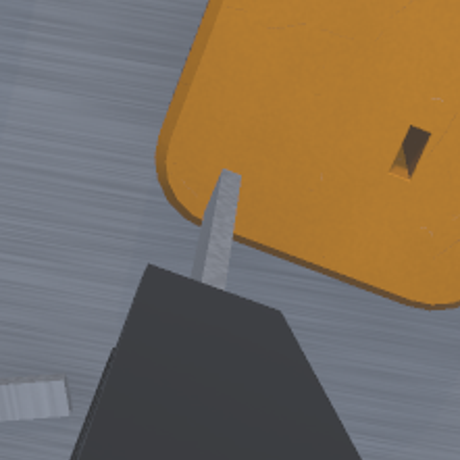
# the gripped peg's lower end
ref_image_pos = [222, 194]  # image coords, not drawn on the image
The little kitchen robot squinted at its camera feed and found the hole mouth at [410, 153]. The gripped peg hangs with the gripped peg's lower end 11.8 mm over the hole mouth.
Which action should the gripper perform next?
Shift the gripped peg 28.0 mm right and 1.8 mm towards the camera. Then push it straight in.
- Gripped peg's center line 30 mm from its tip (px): [208, 273]
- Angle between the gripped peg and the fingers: 4 deg
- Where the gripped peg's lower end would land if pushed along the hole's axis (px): [227, 168]
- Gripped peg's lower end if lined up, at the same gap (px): [415, 178]
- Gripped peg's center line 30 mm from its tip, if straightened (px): [208, 273]
